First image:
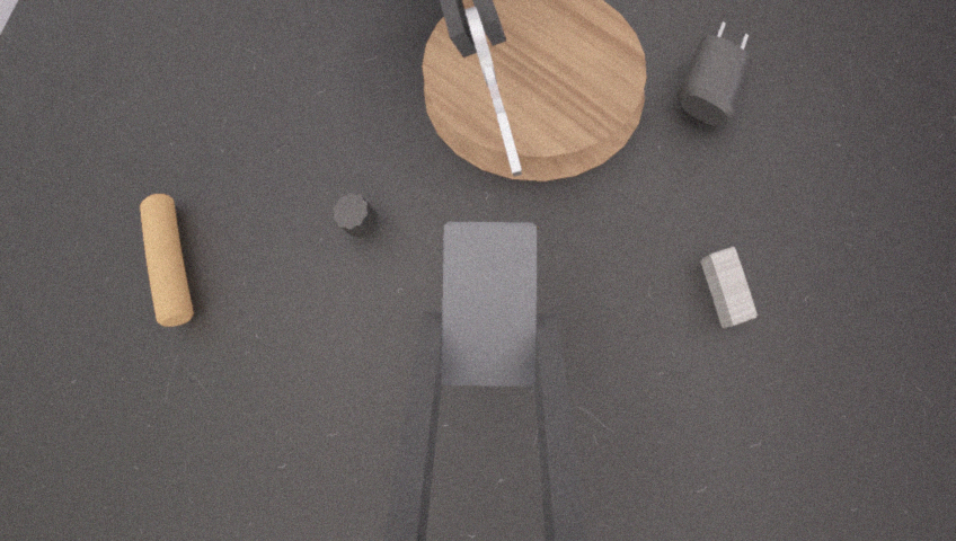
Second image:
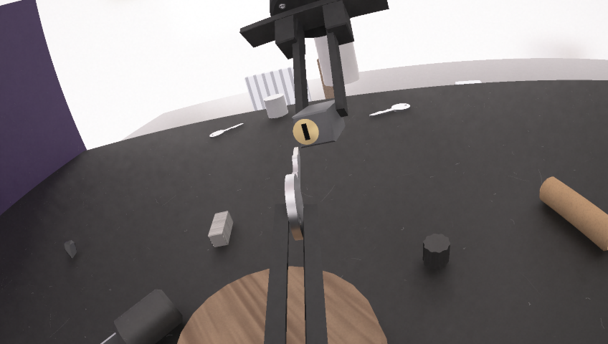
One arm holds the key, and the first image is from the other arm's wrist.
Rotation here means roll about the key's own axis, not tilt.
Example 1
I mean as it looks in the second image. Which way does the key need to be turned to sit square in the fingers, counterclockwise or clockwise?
Clockwise
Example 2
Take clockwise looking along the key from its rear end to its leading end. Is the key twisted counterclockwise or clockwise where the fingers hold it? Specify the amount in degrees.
Counterclockwise, 11 degrees
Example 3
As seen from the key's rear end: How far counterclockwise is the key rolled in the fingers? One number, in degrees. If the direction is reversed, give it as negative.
11
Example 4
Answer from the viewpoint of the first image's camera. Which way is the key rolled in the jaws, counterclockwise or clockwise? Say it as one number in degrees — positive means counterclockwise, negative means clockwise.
-11
